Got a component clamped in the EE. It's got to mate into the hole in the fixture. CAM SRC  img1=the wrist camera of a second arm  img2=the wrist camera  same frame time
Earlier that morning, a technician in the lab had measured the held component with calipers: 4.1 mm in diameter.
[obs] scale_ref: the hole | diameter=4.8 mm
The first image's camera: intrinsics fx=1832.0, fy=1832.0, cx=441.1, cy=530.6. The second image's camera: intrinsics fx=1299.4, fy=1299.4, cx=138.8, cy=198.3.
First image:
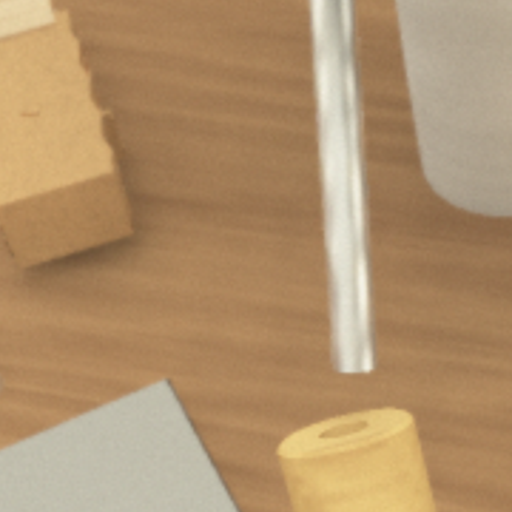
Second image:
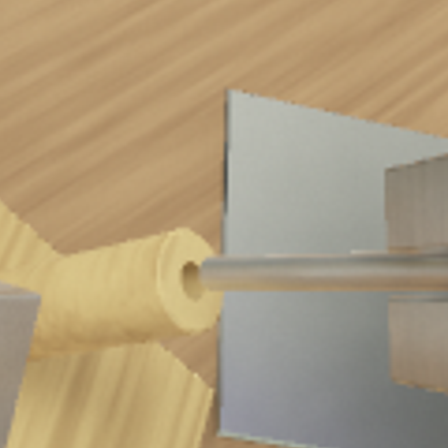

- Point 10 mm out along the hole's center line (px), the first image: [317, 326]
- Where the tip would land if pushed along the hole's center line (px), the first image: [371, 431]

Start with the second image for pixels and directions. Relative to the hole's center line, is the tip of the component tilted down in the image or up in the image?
Up

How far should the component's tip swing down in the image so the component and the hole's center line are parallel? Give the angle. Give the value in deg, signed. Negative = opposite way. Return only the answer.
8
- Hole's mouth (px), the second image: [192, 280]
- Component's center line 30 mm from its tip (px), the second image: [426, 271]
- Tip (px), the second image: [211, 273]
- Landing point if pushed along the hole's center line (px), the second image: [171, 281]
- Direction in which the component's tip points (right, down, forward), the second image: [-0.68, 0.05, 0.73]

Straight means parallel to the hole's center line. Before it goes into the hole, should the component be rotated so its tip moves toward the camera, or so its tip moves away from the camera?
It should be rotated so its tip moves toward the camera.
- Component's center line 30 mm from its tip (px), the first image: [334, 23]

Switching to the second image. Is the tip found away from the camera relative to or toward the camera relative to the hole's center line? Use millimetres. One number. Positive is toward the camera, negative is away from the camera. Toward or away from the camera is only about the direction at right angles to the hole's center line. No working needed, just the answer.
4.1

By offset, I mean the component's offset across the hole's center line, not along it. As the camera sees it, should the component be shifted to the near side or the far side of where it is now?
the far side
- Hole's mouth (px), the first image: [344, 430]
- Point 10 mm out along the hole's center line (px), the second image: [258, 267]
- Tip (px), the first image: [355, 367]
